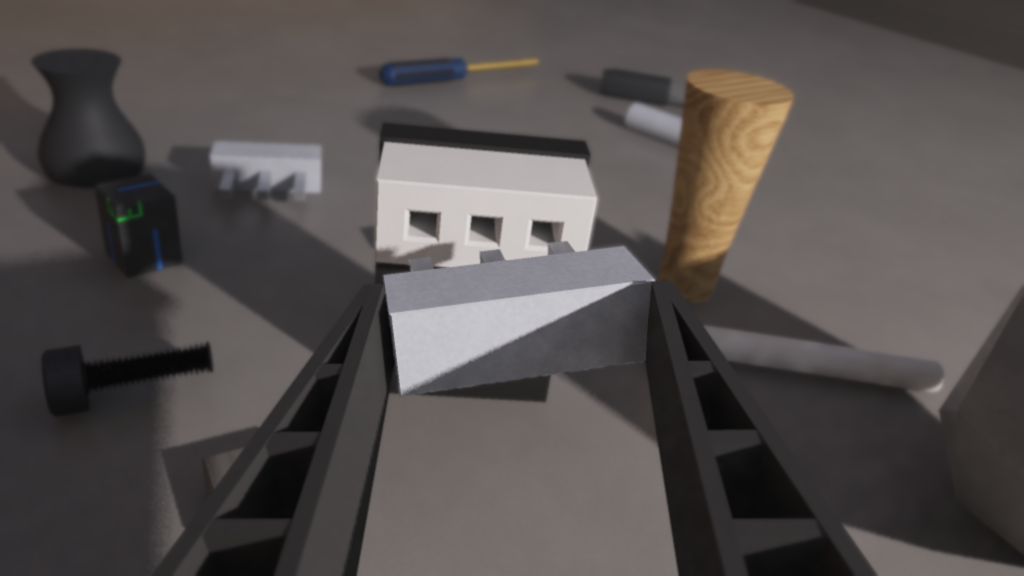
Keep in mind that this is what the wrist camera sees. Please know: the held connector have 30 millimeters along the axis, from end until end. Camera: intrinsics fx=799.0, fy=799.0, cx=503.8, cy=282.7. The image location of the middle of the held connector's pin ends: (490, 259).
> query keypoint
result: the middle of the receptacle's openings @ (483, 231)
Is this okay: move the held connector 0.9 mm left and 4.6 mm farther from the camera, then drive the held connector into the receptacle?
No. Swing the held connector's back end 9° left and 8° farther from the camera, pivoting on its leading end. Roll it 8° clockwise, as seen from its back end. Then make that move, and slide it straight in.
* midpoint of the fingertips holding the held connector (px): (517, 322)
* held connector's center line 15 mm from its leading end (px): (507, 295)
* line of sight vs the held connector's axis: 24°
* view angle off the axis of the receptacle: 28°
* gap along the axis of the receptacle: 19.0 mm
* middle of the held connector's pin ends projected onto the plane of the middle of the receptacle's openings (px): (487, 210)
